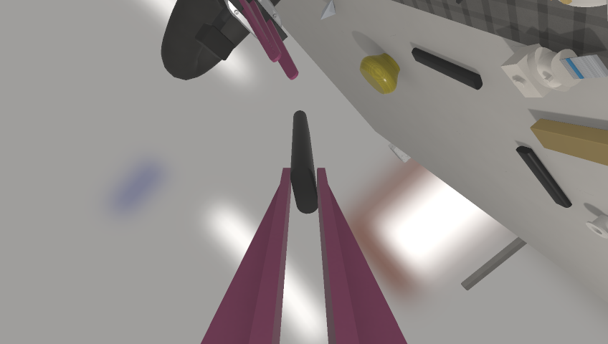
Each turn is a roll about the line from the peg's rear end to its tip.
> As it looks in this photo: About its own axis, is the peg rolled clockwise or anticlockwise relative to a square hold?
Anticlockwise
